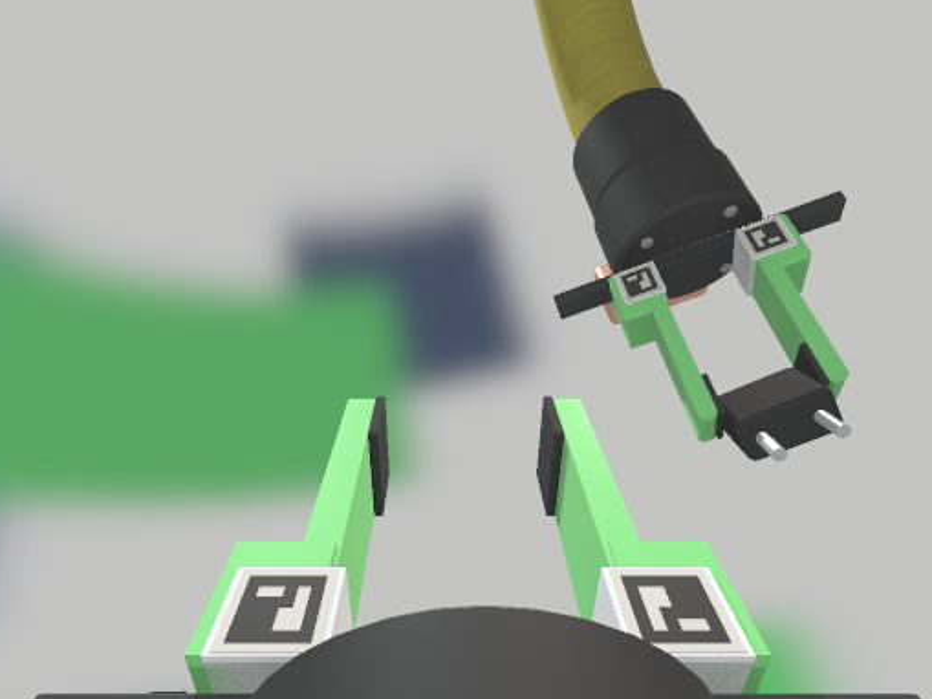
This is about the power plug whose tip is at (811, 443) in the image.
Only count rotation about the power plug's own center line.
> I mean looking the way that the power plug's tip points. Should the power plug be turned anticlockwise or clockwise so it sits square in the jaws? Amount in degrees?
Anticlockwise, 6.0°
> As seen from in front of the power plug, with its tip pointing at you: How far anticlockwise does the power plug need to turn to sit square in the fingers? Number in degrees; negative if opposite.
-6.0
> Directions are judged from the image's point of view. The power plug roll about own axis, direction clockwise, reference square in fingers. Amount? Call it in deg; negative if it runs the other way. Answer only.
-6.0
